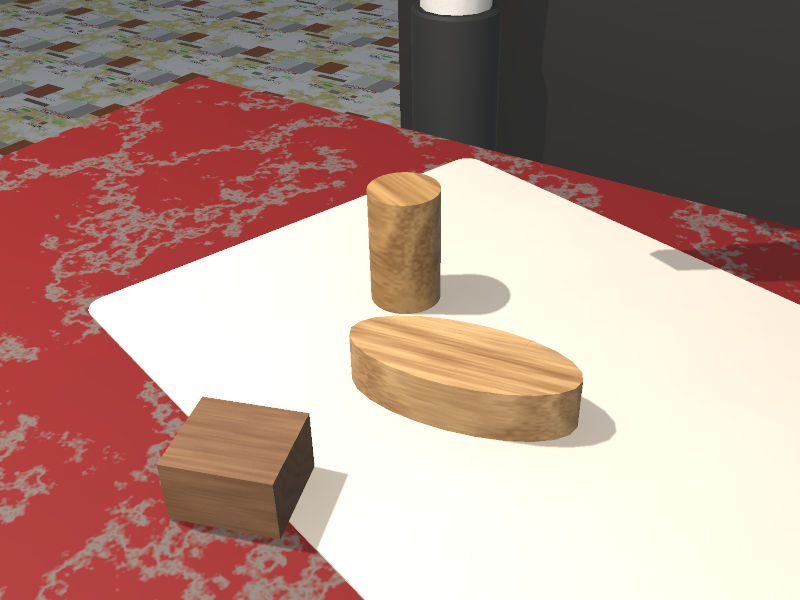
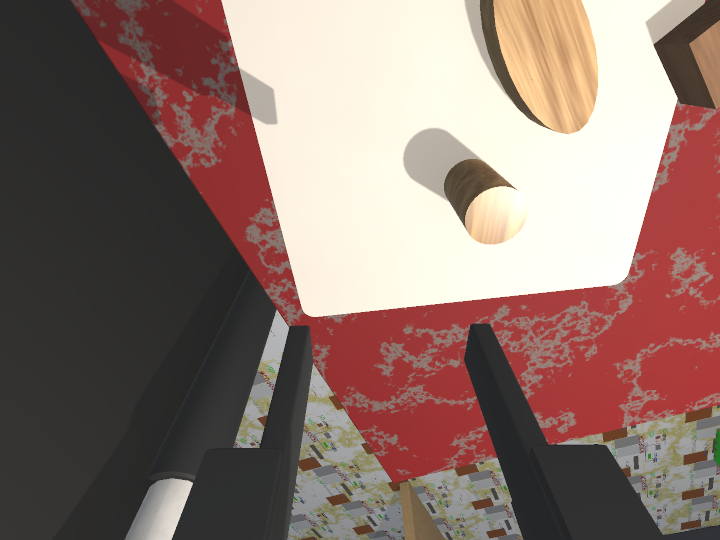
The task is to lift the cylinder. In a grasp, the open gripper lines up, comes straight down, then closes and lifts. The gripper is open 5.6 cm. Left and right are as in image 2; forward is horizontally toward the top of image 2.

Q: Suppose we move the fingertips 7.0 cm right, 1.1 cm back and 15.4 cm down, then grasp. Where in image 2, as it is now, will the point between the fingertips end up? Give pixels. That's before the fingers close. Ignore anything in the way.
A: [467, 211]

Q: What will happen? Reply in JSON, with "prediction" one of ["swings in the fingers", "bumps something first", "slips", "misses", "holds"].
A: {"prediction": "holds"}
